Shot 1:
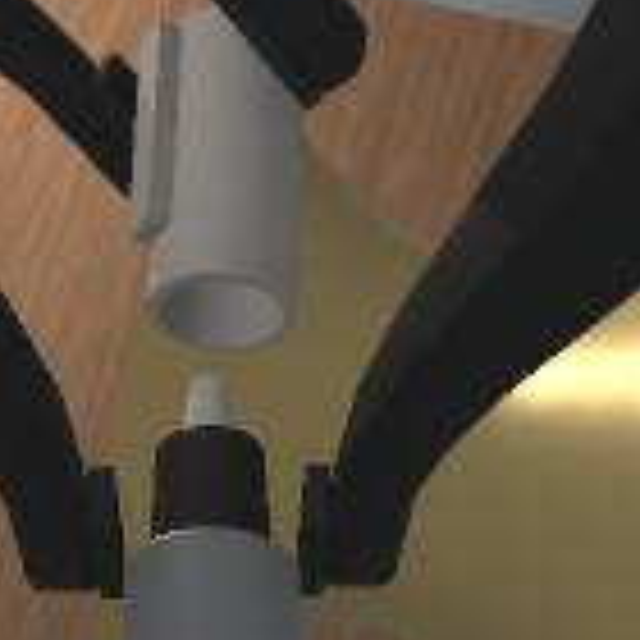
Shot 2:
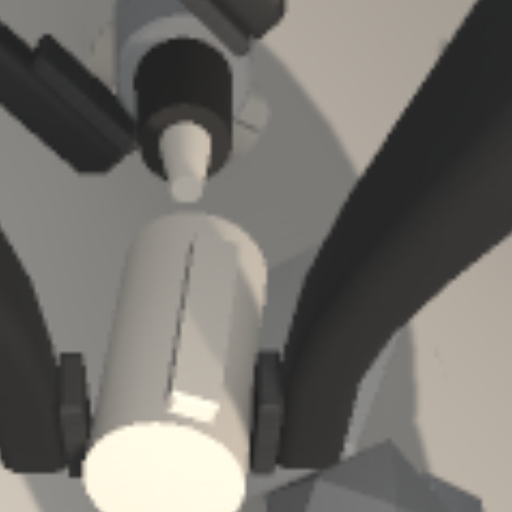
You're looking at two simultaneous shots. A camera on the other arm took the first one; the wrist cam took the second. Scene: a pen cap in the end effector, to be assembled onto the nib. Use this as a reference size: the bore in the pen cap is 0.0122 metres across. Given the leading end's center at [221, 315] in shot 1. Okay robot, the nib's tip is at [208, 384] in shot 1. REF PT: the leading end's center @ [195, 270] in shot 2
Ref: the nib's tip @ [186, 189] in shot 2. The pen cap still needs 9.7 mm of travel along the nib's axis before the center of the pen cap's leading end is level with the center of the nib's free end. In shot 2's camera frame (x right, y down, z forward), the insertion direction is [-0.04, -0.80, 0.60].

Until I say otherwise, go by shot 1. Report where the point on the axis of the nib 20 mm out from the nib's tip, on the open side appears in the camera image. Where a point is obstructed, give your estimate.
[206, 214]

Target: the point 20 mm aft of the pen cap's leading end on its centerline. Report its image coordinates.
[230, 140]

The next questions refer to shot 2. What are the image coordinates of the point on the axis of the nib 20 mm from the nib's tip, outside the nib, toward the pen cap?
[190, 318]

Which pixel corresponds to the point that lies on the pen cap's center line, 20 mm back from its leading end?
[175, 403]

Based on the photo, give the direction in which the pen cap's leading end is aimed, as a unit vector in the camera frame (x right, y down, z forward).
[0.08, -0.77, 0.63]

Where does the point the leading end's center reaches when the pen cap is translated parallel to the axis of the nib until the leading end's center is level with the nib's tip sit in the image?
[193, 211]

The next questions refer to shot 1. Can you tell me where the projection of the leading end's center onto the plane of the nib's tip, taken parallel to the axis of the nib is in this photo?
[223, 399]

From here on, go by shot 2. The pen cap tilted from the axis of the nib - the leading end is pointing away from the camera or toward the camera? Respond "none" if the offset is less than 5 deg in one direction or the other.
none

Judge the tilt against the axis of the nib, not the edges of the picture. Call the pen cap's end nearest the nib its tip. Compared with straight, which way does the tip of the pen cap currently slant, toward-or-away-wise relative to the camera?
Away from the camera

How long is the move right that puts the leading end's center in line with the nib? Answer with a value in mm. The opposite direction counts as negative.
-0.6

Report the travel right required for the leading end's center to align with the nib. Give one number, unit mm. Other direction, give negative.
-0.6

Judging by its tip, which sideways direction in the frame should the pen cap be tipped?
Left

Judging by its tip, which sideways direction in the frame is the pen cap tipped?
Right

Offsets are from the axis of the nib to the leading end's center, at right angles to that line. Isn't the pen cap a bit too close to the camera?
No

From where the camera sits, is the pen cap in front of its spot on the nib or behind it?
behind

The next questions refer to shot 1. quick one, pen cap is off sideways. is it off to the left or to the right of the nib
to the right
